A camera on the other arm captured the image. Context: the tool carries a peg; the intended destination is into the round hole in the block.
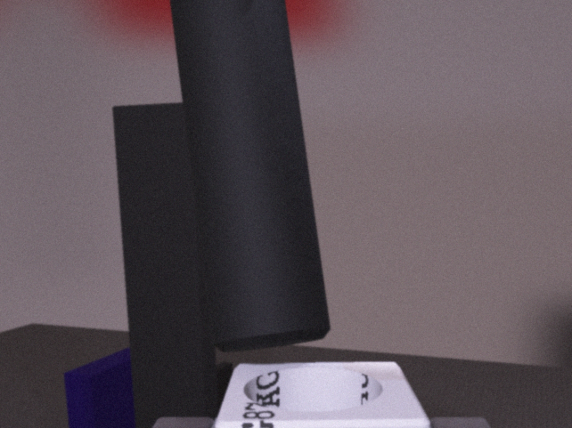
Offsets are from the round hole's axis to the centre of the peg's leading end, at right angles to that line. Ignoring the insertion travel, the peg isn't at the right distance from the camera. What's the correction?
Bring it closer to the camera.
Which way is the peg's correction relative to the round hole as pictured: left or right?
Right
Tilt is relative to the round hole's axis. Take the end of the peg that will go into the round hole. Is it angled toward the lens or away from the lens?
Toward the lens
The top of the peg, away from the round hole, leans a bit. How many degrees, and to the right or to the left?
7° to the left
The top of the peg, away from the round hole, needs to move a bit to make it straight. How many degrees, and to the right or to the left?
7° to the right
